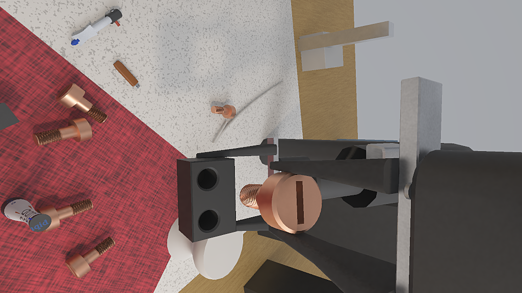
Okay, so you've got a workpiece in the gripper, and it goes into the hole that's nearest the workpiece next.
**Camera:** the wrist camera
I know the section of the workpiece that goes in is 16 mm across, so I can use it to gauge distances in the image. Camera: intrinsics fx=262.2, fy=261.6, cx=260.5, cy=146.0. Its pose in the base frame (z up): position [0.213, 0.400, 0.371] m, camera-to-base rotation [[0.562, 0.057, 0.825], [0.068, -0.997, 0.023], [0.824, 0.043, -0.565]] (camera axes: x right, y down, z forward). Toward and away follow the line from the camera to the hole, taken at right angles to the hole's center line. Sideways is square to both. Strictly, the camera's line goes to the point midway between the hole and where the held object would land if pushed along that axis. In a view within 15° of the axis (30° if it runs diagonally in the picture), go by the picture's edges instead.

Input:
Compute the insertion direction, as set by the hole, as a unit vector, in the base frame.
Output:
[0.36, 0.00, -0.93]
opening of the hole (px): (208, 179)
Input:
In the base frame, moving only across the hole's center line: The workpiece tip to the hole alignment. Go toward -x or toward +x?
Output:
-x
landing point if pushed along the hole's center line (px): (217, 184)
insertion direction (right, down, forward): [-0.57, -0.02, 0.82]
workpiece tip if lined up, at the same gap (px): (239, 188)
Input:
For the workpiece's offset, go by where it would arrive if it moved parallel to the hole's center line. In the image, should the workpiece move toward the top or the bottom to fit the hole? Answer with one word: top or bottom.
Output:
top
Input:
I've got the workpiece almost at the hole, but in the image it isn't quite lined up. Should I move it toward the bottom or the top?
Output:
top
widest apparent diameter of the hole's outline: 21 px
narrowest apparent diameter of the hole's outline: 19 px
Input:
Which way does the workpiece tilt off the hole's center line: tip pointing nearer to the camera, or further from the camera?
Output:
further
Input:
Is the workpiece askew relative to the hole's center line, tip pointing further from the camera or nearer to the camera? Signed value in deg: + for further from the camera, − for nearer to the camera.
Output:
+9
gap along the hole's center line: 51 mm
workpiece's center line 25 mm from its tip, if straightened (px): (271, 202)
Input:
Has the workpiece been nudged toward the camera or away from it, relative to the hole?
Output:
Away from it
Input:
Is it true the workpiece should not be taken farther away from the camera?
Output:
Yes
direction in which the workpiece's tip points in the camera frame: [-0.47, 0.10, 0.88]
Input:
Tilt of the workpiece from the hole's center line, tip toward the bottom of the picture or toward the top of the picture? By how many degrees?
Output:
4 degrees down
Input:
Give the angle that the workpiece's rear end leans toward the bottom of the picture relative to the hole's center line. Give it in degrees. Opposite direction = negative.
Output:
-4
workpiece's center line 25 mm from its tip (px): (267, 197)
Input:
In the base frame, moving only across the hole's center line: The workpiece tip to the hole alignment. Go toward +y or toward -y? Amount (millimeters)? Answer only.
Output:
5 mm +y
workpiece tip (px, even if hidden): (249, 195)
